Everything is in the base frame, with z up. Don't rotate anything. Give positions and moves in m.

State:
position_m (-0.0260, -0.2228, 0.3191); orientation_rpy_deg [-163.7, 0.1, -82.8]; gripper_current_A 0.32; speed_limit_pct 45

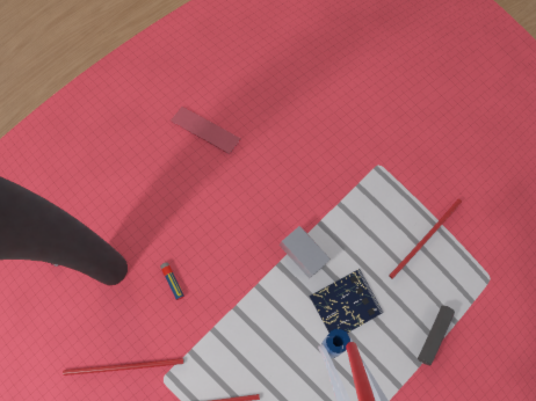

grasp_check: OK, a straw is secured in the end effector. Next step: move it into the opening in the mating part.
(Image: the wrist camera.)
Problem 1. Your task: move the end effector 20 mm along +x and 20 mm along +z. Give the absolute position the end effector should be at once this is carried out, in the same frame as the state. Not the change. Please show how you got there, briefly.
Now at (-0.0260, -0.2228, 0.3191)
Move by (0.0200, 0.0000, 0.0200)
x: -0.0260 + 0.0200 = -0.0060
y: -0.2228 + 0.0000 = -0.2228
z: 0.3191 + 0.0200 = 0.3391
Answer: (-0.0060, -0.2228, 0.3391)
